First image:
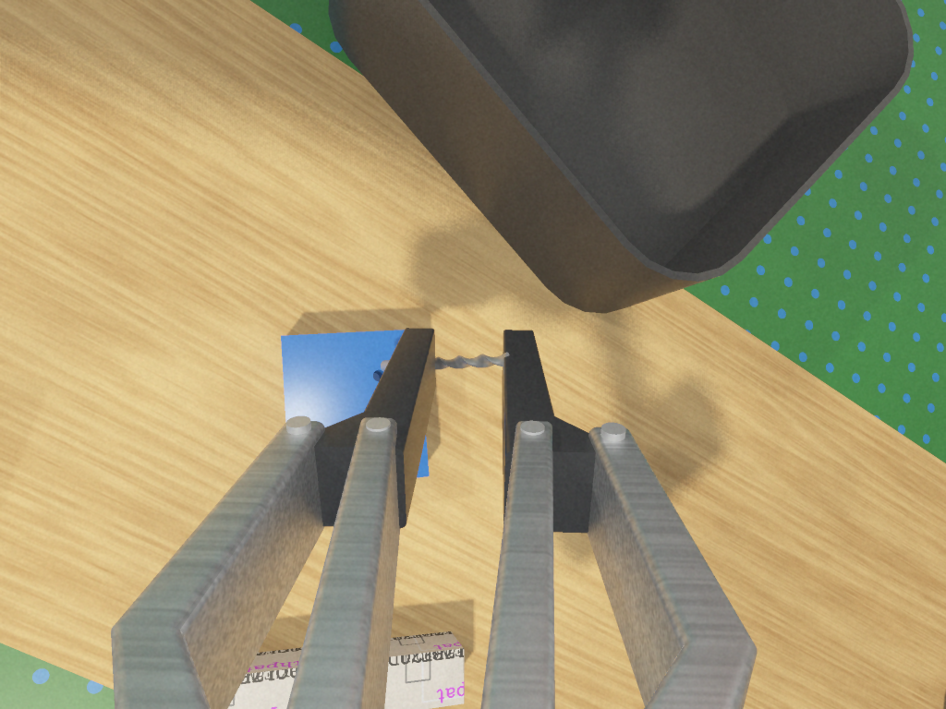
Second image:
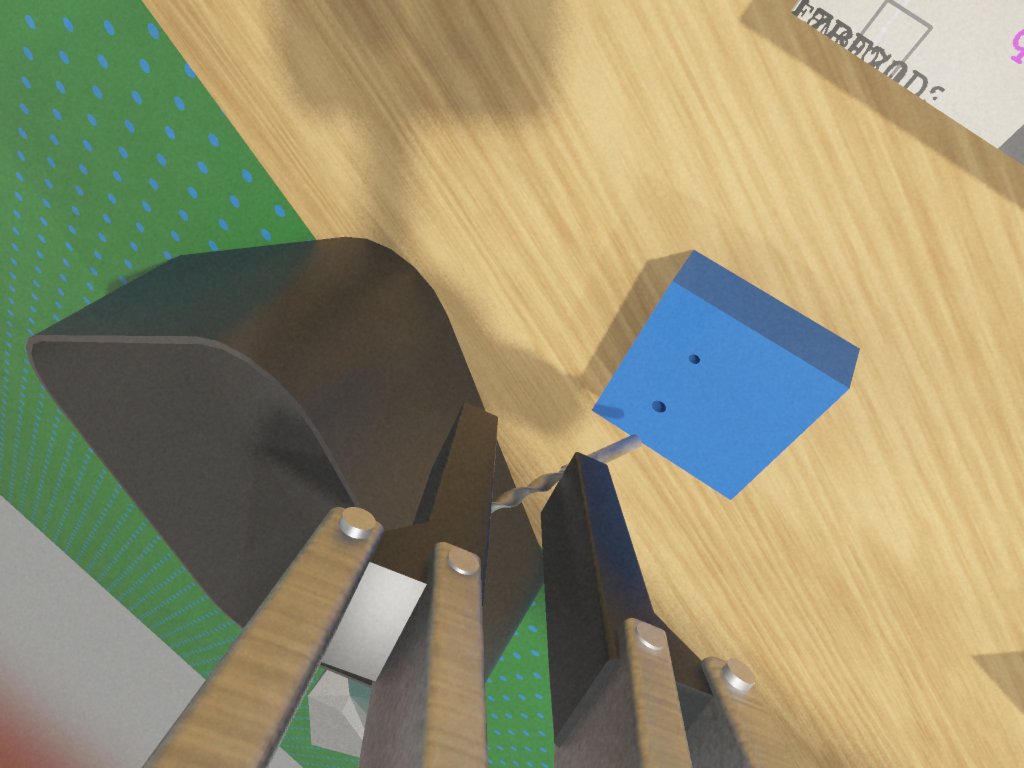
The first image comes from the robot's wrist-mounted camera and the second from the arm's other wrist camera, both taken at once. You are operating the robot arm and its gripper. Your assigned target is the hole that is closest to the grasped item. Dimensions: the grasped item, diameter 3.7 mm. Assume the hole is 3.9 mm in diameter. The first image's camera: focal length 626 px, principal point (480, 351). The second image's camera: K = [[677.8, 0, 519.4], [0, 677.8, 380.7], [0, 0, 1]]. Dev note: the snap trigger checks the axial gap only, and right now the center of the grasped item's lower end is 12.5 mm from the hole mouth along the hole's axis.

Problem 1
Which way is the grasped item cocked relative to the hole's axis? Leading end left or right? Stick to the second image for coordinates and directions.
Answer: right
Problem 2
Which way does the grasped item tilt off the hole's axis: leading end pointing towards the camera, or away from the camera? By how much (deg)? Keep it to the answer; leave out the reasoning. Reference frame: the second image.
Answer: 7° away
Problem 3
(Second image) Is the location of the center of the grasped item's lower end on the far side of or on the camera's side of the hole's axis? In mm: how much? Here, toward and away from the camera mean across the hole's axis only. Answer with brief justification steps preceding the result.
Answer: Leading end at (636, 440), hole at (658, 406)
Gap along the axis ≈ 12.5 mm
Pushed straight in, it lands at (653, 410)
Its miss has a component of 5.9 px away from the camera
Scale that way ≈ 2.77 px/mm
Offset = 5.9 / 2.77 = 2.1 mm
Final answer: 2.1 mm to the far side
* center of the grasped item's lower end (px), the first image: (384, 366)
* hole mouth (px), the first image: (378, 375)
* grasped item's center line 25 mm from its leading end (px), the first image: (432, 363)
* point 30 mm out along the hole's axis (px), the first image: (392, 368)
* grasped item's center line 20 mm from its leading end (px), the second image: (580, 466)
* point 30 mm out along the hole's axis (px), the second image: (614, 484)
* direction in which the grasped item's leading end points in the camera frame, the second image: [0.76, -0.25, 0.60]
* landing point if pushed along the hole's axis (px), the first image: (379, 369)
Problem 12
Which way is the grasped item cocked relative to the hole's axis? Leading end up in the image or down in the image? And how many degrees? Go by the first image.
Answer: 2° up
